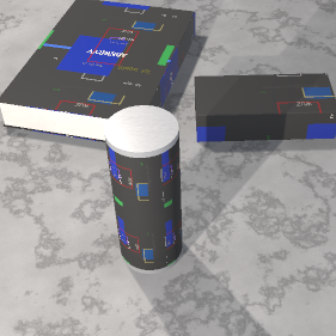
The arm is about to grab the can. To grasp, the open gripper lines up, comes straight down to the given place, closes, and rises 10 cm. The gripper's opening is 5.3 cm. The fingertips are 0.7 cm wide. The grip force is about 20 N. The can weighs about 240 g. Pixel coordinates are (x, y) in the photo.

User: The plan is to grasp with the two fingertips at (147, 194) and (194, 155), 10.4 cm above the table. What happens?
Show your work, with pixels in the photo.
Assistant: Way in: clear.
The fingers overlap it by 3.0 cm from their tips.
They only catch its edge, so the first finger pushes it aside.
Answer: A finger catches its edge, and pushes it aside.
